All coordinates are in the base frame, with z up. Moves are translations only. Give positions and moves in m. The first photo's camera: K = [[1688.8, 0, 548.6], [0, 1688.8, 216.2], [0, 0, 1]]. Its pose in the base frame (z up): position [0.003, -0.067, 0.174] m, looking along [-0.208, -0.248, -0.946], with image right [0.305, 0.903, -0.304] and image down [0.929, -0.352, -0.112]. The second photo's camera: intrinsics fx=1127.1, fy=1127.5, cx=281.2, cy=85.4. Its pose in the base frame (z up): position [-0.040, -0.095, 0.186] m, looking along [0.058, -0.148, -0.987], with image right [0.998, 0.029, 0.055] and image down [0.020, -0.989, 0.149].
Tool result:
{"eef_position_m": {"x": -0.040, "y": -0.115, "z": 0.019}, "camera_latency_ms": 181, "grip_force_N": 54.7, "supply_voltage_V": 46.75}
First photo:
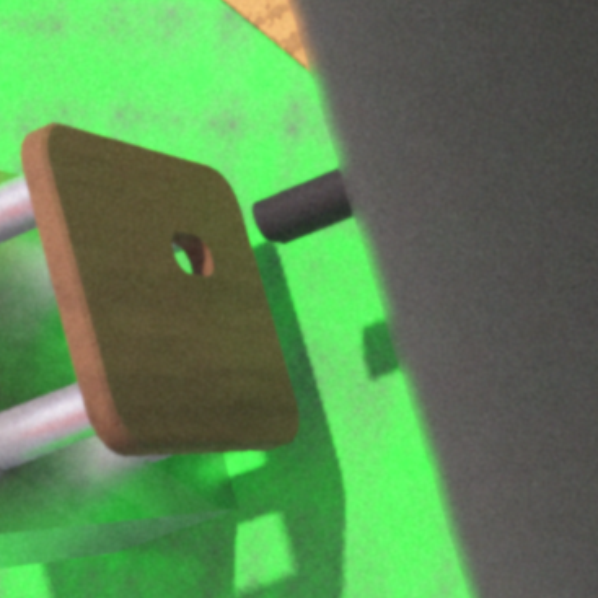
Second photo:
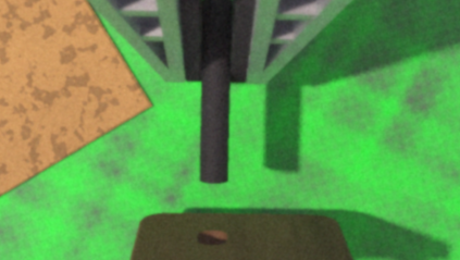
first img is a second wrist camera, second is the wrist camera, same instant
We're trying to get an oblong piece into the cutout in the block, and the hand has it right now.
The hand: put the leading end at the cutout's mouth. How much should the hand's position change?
{"x": 0.000, "y": -0.009, "z": 0.000}
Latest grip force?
54.7 N
